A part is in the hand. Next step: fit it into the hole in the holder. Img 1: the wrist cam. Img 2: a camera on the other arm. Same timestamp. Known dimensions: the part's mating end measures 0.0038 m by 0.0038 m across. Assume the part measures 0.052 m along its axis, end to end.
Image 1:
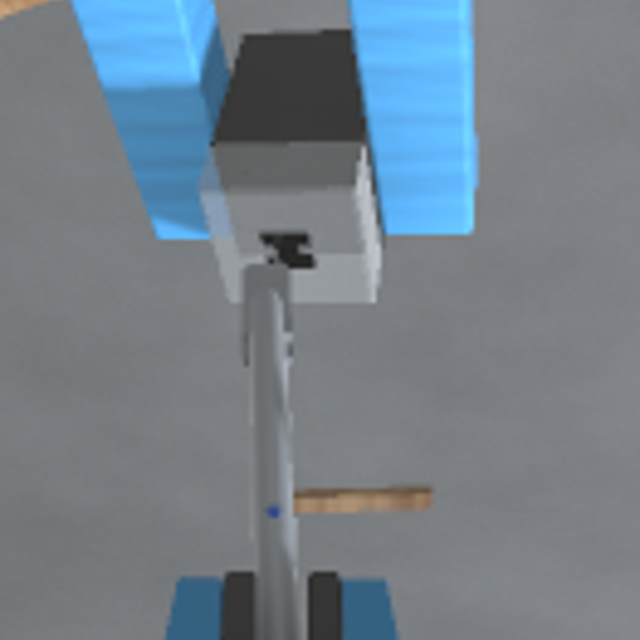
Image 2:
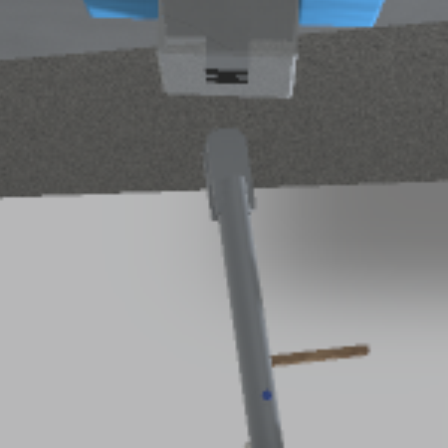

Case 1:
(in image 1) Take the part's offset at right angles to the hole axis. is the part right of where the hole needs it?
no
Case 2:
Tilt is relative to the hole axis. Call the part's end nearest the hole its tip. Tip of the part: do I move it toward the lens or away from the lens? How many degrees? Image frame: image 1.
Toward the lens, 4°
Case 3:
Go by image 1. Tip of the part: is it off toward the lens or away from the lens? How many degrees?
Away from the lens, 4°
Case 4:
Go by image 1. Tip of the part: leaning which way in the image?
Left
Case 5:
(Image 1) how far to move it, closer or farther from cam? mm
farther, 4 mm
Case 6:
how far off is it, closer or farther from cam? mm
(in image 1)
closer, 4 mm
